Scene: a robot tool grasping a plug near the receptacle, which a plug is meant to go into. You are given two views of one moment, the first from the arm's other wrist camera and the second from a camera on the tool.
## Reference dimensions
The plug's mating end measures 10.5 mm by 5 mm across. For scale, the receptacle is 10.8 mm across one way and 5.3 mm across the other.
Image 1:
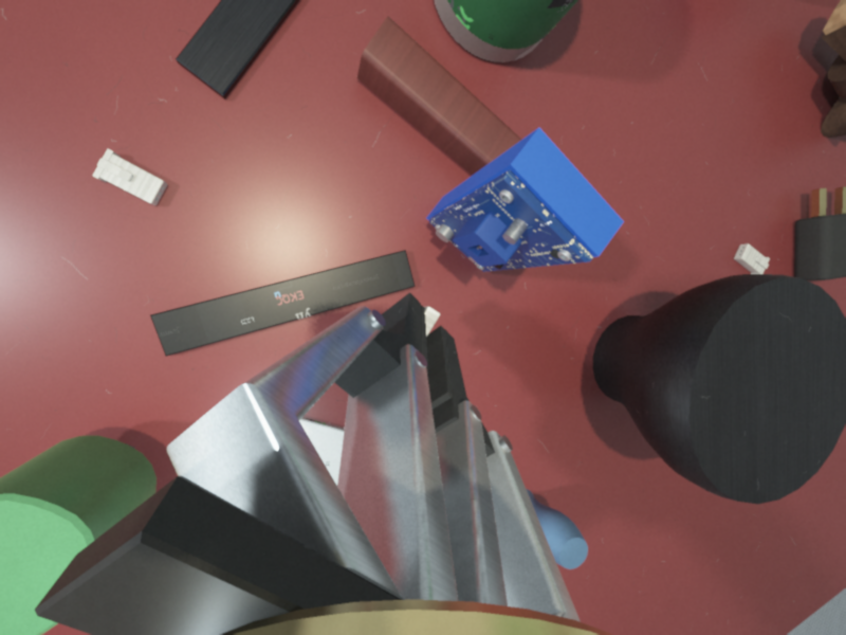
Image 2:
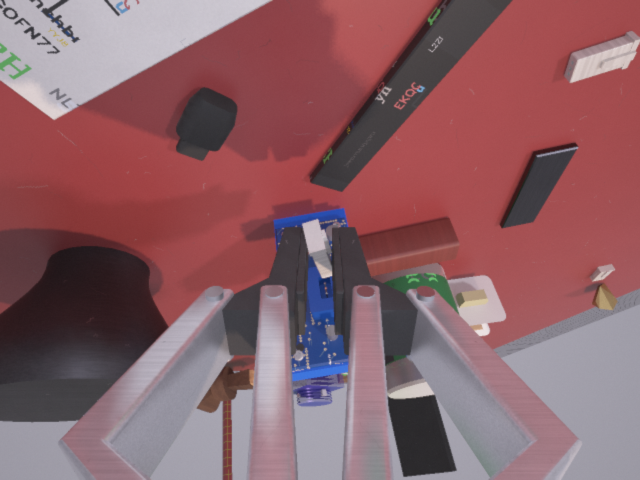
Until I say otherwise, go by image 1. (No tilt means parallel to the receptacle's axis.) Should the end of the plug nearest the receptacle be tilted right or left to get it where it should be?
right
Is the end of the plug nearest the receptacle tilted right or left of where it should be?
left
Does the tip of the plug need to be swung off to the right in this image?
Yes.
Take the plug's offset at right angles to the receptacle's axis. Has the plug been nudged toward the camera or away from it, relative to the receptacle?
Toward it
